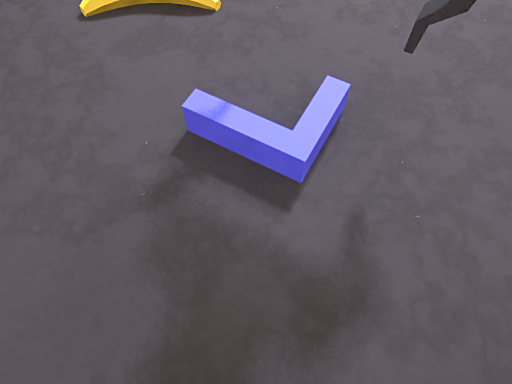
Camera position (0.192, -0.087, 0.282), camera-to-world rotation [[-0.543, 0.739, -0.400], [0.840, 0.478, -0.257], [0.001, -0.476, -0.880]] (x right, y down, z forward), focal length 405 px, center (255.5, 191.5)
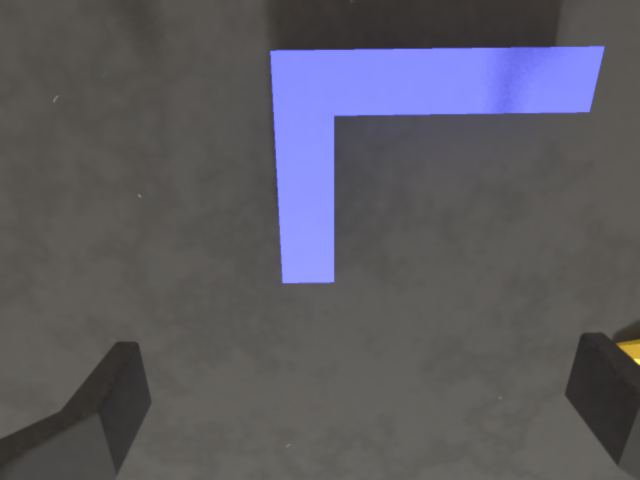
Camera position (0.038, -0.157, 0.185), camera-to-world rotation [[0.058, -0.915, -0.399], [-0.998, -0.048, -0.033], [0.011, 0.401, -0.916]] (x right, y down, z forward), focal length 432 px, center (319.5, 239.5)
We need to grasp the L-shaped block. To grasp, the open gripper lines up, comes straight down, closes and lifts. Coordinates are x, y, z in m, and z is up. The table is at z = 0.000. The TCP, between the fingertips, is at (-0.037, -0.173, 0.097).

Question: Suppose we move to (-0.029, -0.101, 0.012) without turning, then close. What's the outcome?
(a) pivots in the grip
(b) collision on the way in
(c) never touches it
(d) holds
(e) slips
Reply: b
